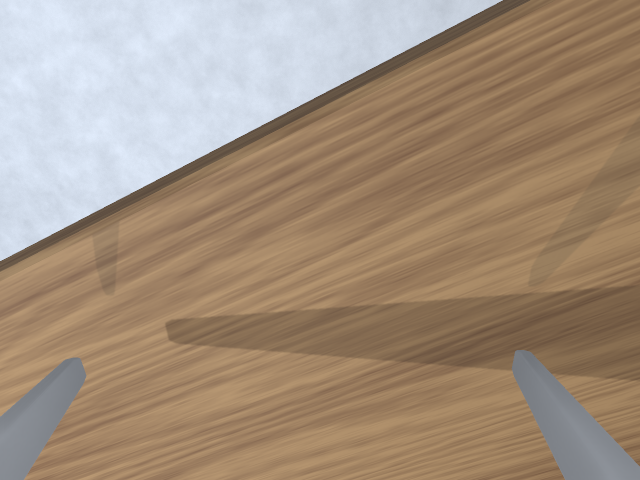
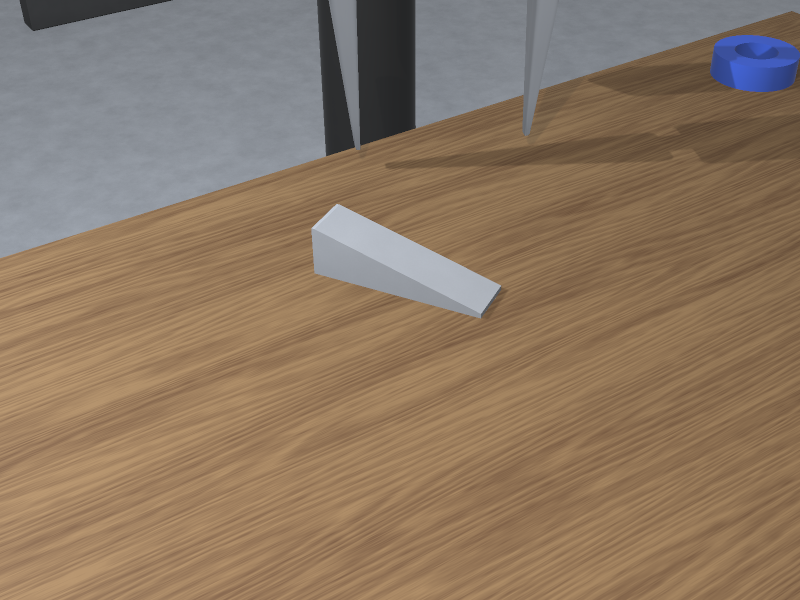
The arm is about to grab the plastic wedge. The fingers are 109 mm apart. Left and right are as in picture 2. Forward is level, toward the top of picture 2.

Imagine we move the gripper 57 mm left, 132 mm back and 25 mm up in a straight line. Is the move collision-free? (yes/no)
yes
